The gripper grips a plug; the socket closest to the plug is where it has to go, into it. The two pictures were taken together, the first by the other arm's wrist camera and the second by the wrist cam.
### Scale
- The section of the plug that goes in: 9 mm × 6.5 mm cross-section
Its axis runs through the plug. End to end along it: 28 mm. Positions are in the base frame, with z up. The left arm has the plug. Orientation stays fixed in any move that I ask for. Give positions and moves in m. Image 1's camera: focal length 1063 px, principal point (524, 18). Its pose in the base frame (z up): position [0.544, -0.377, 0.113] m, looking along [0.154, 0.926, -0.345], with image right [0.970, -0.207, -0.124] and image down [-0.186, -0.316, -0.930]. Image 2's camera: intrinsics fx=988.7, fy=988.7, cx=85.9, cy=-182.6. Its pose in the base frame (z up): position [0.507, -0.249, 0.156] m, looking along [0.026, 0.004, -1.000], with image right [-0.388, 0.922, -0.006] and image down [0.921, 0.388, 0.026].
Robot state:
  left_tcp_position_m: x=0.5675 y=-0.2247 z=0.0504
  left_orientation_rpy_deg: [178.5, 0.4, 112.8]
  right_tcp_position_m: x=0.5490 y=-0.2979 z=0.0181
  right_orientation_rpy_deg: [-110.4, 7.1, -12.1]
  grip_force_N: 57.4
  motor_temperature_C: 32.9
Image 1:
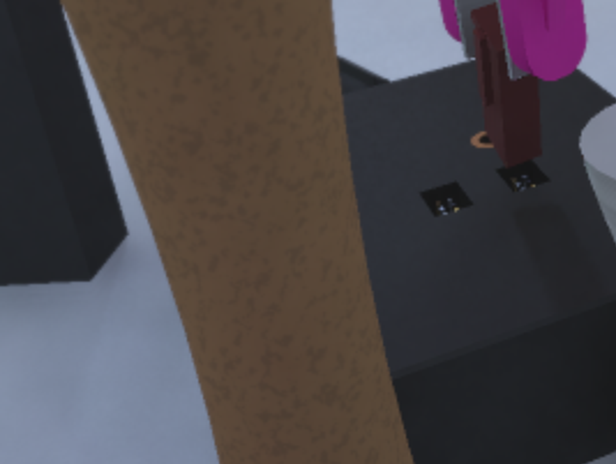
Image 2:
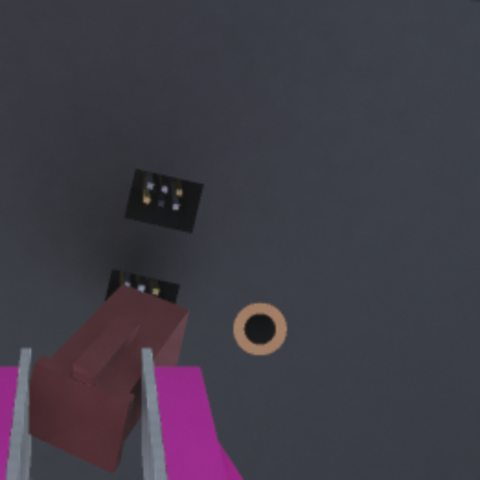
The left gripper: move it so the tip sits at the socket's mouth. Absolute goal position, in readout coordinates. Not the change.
x=0.5682 y=-0.2255 z=0.0448
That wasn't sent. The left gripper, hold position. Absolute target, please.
x=0.5675 y=-0.2247 z=0.0504
